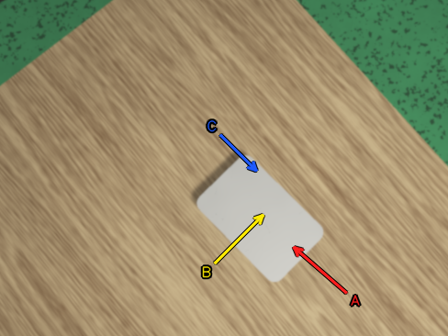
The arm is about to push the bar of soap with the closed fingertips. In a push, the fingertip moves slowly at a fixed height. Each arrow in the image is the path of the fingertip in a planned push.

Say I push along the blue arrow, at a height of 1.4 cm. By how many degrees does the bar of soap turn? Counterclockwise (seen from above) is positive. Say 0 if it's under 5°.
-14
